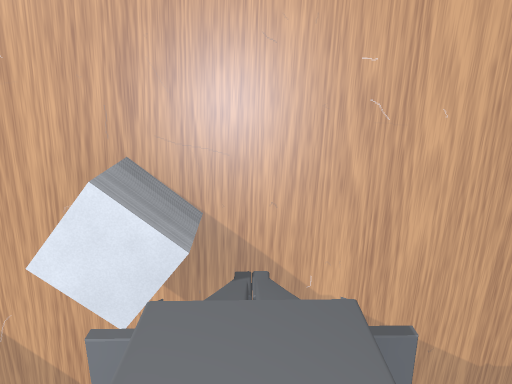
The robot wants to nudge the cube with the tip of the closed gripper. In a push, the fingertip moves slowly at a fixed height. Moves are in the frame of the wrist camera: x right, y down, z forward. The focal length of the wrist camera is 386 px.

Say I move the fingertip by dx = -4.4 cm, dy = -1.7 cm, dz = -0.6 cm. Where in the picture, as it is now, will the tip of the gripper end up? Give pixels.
[150, 247]

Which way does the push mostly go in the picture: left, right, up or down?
left

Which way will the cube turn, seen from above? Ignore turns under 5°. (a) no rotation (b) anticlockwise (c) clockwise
a

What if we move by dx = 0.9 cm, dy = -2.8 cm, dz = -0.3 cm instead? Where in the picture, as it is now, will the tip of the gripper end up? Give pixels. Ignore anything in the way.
[273, 220]

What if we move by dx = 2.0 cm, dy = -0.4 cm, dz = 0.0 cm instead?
[297, 275]

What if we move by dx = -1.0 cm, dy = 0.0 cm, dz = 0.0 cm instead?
[230, 283]

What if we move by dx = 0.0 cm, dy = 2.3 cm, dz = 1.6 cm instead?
[252, 323]

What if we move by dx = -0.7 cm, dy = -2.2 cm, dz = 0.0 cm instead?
[235, 234]

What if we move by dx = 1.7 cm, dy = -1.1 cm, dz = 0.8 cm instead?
[288, 256]
